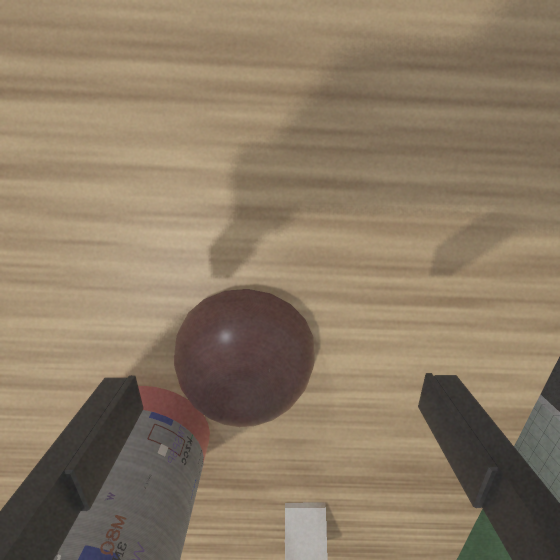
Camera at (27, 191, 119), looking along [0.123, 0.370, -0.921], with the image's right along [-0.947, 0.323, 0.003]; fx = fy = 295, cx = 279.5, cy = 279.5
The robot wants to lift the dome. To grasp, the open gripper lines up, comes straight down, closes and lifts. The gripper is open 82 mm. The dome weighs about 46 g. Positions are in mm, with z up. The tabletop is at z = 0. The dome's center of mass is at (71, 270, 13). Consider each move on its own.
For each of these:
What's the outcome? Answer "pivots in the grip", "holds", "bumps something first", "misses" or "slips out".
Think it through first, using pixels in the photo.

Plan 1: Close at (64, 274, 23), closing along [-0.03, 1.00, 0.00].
Open fingertips: (219, 306) and (293, 451)
Their height above the table: 23 mm
Way in: clear.
The fingers overlap it by 10 mm from their tips.
They meet a corner or a slope.
That's too steep for friction to hold.
Answer: slips out

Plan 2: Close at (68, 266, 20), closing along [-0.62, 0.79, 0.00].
Open fingertips: (155, 325) and (324, 410)
Their height above the table: 20 mm
Way in: clear.
The fingers overlap it by 13 mm from their tips.
They meet a corner or a slope.
That's too steep for friction to hold.
Answer: slips out
